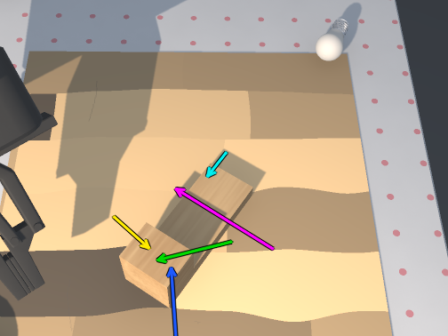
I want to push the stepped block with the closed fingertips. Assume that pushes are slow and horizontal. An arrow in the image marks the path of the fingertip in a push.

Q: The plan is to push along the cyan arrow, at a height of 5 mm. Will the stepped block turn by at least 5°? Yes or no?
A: No
